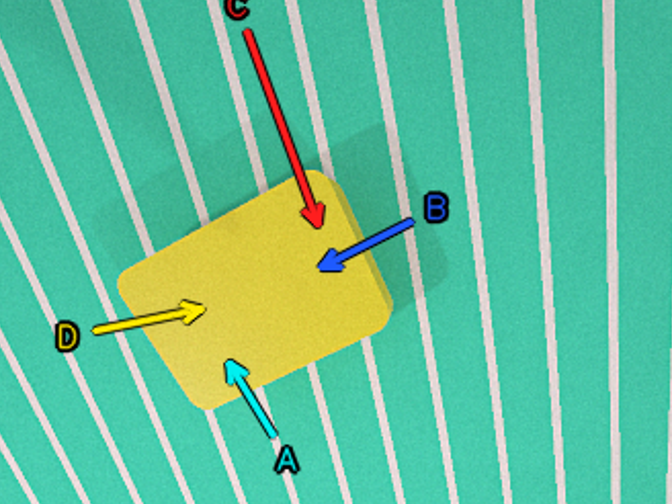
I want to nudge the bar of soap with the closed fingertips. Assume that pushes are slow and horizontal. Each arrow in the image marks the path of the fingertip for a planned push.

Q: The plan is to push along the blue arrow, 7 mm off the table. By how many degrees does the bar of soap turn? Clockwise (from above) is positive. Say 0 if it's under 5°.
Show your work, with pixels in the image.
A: The push goes from (410, 221) to (322, 267).
In the image, it goes mostly left.
The center of mass is at (264, 297). Projected to the push's height, it's at (269, 295).
The push's line passes through the center of mass.
Pushing left, through the center of mass, slides it with almost no turn.
Answer: 0
